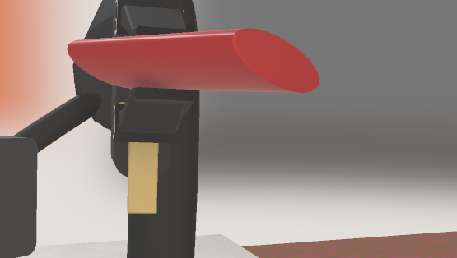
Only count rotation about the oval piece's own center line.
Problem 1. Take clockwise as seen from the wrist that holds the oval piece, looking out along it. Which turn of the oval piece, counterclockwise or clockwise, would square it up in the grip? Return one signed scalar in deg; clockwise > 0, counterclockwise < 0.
17

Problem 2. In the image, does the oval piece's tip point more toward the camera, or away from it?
Toward

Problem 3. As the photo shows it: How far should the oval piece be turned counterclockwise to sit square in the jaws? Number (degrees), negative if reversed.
17

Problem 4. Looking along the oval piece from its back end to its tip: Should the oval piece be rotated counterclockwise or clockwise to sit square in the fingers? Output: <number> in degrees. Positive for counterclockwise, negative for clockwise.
-17
